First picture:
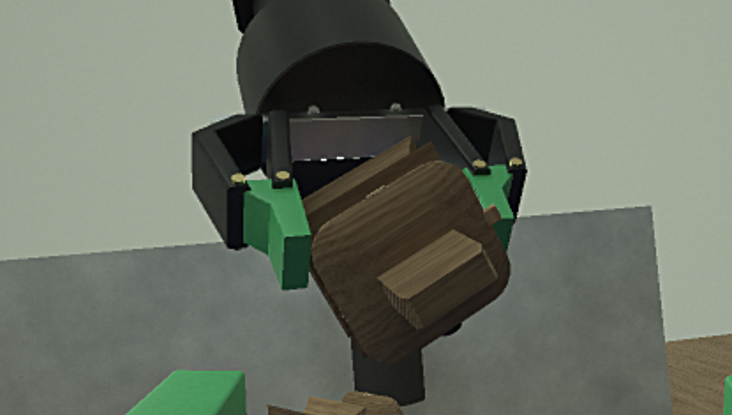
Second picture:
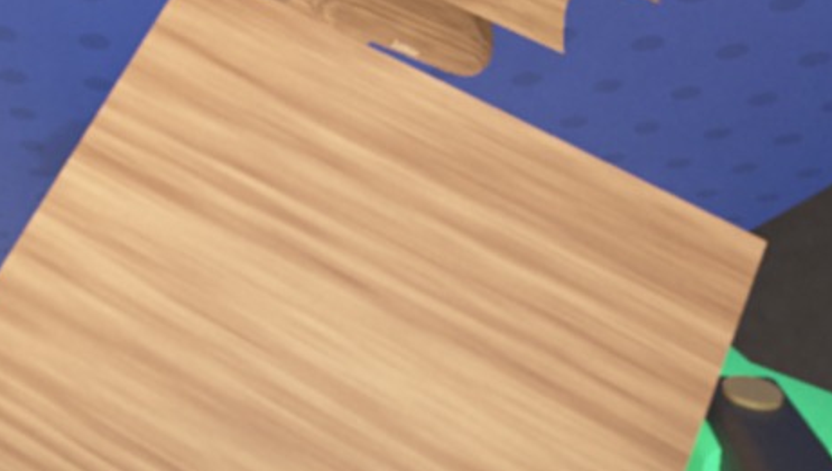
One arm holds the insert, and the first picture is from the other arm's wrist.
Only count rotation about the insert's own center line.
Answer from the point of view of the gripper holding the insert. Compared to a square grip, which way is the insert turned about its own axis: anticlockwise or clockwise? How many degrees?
clockwise, 27.3°
